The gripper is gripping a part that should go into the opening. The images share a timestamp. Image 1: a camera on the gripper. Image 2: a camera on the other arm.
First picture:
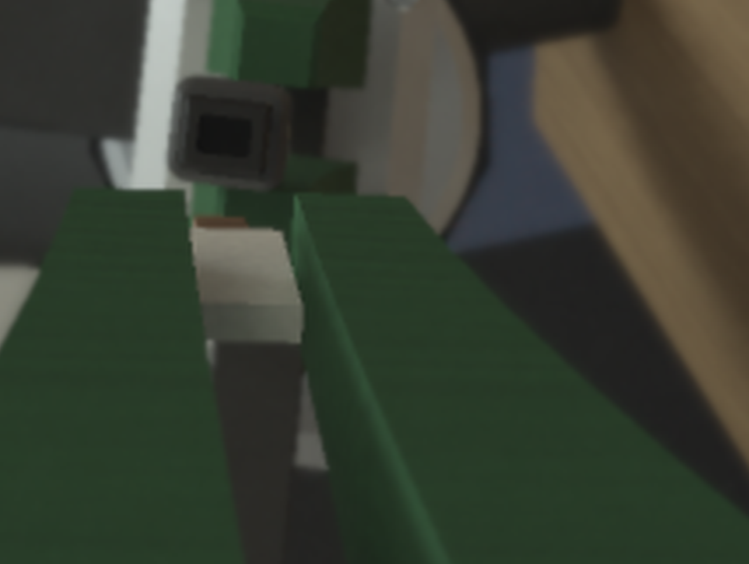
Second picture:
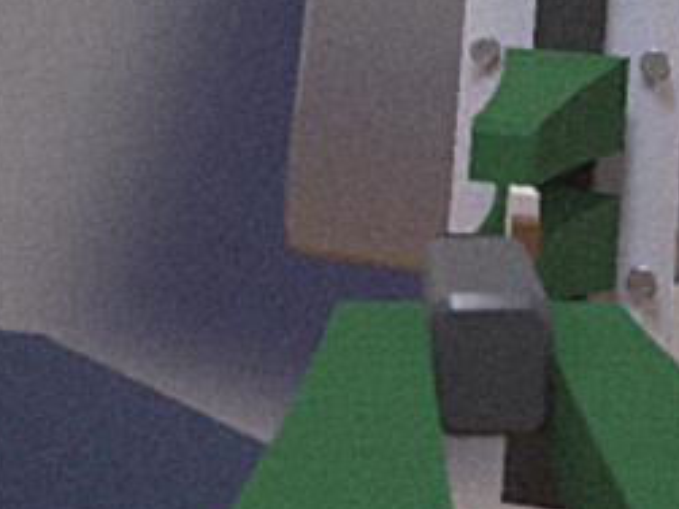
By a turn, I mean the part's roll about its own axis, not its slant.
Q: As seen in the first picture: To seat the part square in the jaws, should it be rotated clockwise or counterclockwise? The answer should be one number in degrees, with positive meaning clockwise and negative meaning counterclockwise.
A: 0

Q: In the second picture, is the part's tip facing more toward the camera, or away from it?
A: toward
